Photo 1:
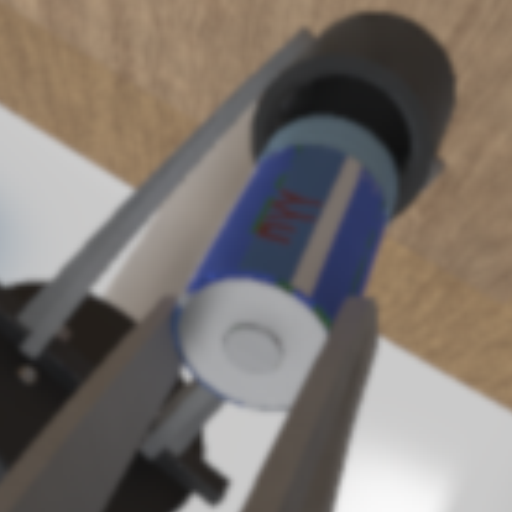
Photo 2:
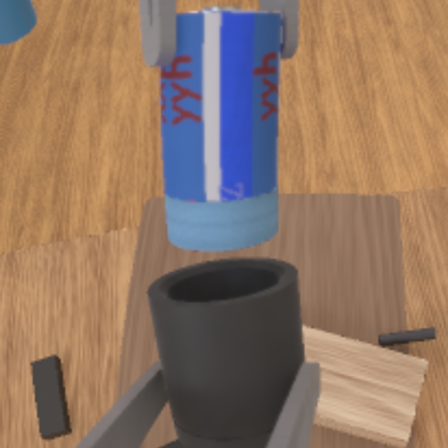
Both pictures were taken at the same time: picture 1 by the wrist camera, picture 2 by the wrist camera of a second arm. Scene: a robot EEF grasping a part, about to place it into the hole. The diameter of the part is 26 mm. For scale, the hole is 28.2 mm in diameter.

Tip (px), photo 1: x=329, y=179
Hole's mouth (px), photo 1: x=339, y=145
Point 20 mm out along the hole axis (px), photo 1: x=314, y=184
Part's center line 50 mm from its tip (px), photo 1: x=253, y=346
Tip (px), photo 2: x=223, y=232
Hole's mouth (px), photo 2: x=222, y=279
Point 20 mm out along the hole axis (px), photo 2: x=213, y=197
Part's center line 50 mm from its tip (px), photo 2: x=221, y=13
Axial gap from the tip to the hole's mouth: 12 mm
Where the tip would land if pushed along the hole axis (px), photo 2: x=228, y=280
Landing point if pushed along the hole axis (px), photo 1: x=342, y=157
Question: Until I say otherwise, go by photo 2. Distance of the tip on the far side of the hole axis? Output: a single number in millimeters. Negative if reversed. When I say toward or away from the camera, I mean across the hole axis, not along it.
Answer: -2
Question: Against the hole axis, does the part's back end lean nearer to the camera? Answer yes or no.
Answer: Yes
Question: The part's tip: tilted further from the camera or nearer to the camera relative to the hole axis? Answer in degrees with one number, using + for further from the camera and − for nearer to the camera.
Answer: 6
